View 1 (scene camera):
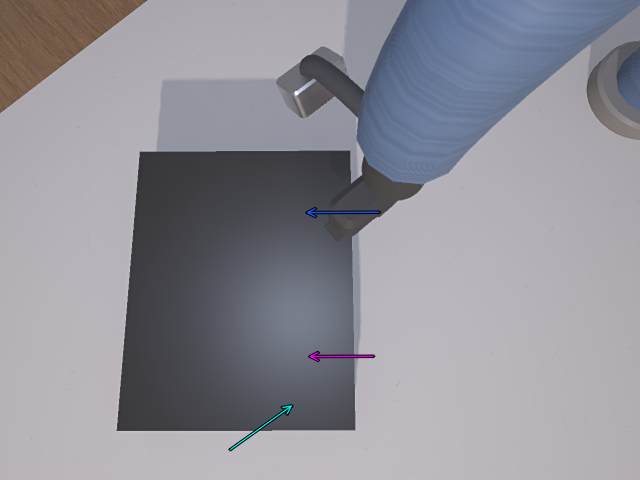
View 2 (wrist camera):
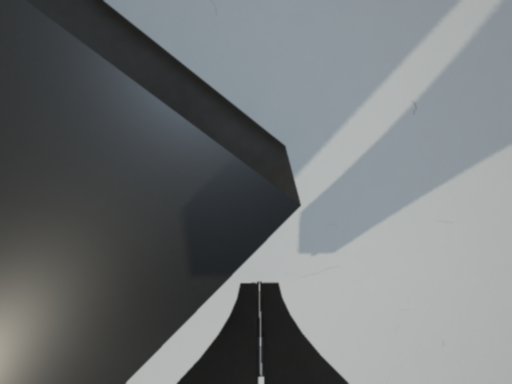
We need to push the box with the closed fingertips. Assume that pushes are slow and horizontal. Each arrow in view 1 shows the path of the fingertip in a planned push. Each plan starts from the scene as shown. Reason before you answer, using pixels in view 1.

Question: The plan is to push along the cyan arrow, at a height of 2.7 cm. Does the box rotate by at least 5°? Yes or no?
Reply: Center of mass: (244, 284)
Path: (230, 449) to (291, 406)
Looking along the push, its line passes 9.9 cm right of the center of mass.
Pushing on the right turns it counterclockwise.
Answer: Yes

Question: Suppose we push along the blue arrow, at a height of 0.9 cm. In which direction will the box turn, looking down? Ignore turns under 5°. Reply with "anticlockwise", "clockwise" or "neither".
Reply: Center of mass: (244, 284)
Path: (379, 212) to (307, 212)
Looking along the push, its line passes 6.3 cm right of the center of mass.
Pushing on the right turns it counterclockwise.
Answer: anticlockwise
